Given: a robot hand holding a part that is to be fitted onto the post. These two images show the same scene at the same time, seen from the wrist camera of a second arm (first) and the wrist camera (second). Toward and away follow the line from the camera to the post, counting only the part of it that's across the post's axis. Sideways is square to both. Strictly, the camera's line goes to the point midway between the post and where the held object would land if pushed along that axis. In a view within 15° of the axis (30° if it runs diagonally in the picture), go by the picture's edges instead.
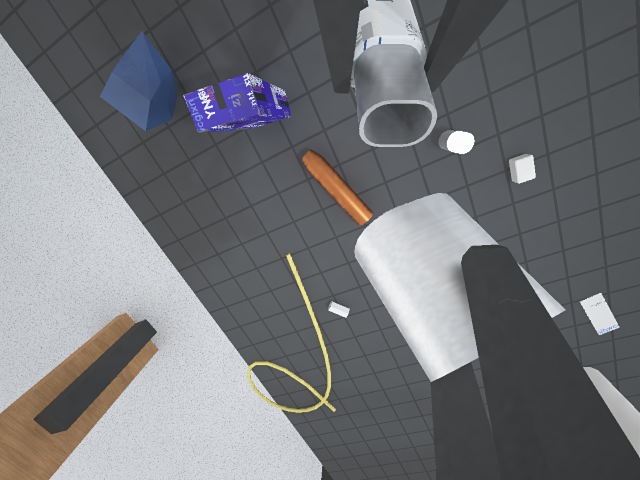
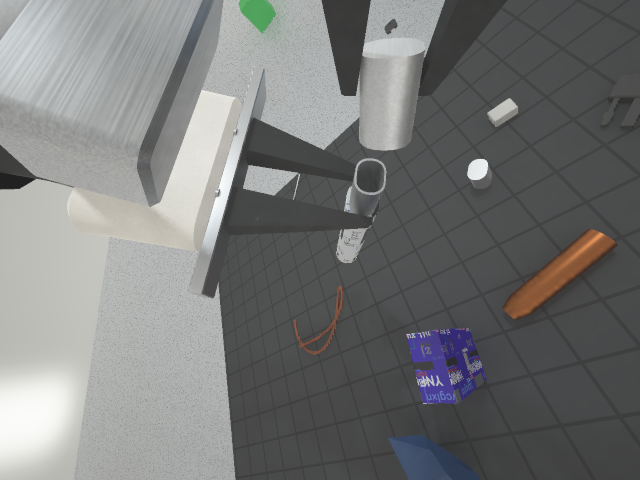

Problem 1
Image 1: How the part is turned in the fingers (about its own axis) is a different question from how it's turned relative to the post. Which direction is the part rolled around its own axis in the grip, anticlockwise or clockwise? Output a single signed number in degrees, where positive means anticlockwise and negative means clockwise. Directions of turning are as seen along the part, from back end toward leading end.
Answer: -9
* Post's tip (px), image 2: (370,176)
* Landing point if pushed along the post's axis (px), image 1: (385,125)
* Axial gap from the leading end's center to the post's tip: 30 mm
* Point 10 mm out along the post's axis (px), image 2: (374,162)
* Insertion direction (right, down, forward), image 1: [0.00, -0.89, 0.46]
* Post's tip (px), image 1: (397,125)

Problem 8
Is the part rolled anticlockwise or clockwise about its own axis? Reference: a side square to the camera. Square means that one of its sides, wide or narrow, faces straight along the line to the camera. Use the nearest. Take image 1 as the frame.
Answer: Clockwise

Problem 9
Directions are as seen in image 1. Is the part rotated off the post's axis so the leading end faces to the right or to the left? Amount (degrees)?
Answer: Left, 25°

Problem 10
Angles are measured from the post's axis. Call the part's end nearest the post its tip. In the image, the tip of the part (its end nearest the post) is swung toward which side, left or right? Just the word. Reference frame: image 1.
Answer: left
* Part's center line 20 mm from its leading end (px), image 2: (390,67)
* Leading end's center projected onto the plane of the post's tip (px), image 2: (369,181)
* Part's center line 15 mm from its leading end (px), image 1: (451,292)
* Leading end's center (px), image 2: (384,135)
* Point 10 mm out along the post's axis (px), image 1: (402,155)
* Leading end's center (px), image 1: (402,229)

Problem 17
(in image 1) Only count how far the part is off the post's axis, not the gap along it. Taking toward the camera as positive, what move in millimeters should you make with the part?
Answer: -1 mm

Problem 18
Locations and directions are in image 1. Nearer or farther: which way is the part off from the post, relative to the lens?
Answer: Nearer

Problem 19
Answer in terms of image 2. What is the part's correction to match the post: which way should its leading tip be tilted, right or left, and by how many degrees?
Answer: Left, 13 degrees

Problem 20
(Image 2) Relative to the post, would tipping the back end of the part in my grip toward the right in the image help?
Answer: Yes
